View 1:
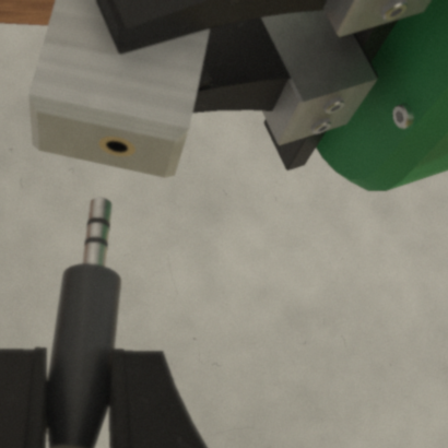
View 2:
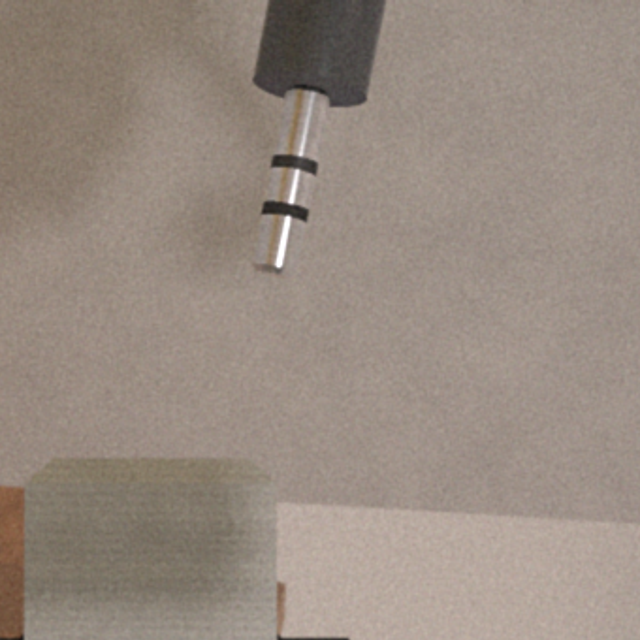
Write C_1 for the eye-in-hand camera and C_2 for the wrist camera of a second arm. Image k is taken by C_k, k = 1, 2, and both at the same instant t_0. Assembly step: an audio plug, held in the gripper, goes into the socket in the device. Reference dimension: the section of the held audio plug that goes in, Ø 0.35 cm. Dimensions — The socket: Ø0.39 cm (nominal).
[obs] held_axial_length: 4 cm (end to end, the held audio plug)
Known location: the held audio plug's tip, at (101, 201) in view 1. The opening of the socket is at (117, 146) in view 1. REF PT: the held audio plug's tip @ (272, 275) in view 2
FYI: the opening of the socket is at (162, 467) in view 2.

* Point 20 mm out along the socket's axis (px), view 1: (91, 252)
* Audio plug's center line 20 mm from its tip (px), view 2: (325, 9)
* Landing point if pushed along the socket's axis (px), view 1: (120, 121)
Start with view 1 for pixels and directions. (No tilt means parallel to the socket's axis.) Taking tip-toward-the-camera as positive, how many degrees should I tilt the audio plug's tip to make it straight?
11 degrees
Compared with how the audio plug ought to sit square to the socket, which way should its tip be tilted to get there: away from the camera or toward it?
Toward it
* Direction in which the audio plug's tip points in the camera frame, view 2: [-0.19, 0.98, 0.07]
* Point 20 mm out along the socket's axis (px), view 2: (162, 203)
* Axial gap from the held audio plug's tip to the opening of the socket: 0.015 m
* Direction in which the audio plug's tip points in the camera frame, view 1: [0.11, -0.87, 0.48]
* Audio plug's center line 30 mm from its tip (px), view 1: (79, 380)
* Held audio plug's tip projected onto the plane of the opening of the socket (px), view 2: (273, 467)
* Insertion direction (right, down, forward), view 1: [0.22, -0.93, 0.30]
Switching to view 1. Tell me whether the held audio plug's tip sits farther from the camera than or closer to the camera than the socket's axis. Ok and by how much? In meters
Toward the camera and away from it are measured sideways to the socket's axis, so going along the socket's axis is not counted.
Closer, 0.008 m
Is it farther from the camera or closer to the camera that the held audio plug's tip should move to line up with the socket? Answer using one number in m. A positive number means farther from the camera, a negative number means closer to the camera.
0.008
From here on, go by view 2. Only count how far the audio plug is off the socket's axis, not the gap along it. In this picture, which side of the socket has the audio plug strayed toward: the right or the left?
It has strayed toward the right.
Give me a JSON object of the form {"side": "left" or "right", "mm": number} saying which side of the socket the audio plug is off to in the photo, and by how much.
{"side": "right", "mm": 8}
